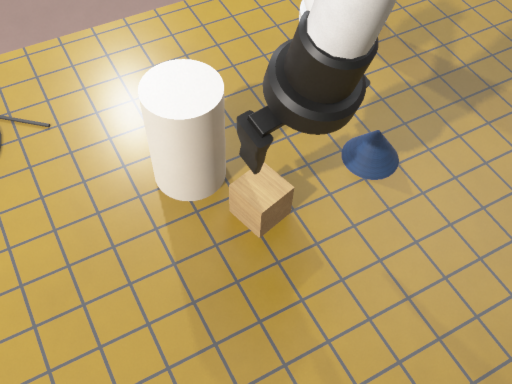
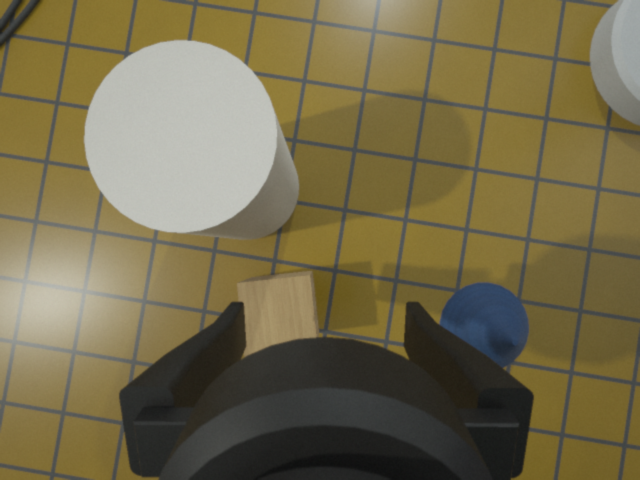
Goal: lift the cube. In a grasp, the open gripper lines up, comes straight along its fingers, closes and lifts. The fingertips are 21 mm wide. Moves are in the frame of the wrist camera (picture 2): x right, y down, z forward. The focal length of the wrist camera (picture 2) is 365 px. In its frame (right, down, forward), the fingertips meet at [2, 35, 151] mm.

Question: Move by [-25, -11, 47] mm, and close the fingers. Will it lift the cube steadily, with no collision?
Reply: Yes.

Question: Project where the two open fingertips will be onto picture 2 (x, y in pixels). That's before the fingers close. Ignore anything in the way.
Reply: [217, 285] and [338, 285]

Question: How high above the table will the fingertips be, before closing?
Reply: 28 mm

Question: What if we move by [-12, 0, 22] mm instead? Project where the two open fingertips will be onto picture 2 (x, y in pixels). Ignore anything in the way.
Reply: [228, 314] and [367, 314]

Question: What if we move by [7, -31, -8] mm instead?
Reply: [257, 251] and [426, 251]

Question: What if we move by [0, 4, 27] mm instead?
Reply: [256, 320] and [391, 320]

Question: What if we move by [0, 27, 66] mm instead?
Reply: [268, 343] and [378, 344]

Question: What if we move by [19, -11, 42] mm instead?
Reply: [298, 286] and [422, 286]

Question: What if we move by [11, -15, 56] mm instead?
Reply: [285, 275] and [401, 275]

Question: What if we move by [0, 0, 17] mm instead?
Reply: [252, 316] and [396, 316]

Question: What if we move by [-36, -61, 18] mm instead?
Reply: [174, 185] and [316, 184]
